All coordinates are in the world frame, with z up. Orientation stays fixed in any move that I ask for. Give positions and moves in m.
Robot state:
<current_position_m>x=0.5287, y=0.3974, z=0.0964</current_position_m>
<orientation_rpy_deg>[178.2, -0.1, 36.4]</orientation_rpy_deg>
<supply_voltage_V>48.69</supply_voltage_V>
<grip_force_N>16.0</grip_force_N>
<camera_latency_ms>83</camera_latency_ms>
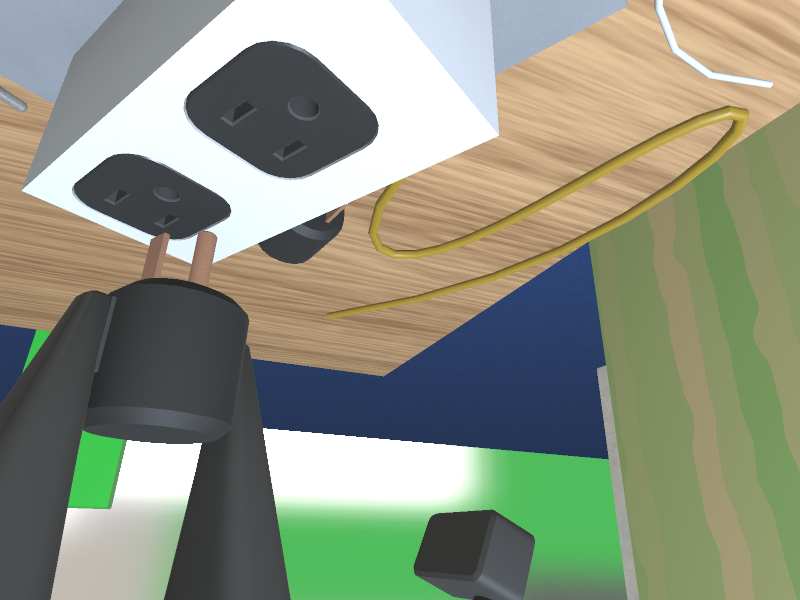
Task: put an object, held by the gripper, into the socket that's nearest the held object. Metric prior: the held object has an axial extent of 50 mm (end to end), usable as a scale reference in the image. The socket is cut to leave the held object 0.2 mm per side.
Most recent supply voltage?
48.69 V
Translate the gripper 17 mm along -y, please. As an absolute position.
x=0.5287, y=0.3804, z=0.0964
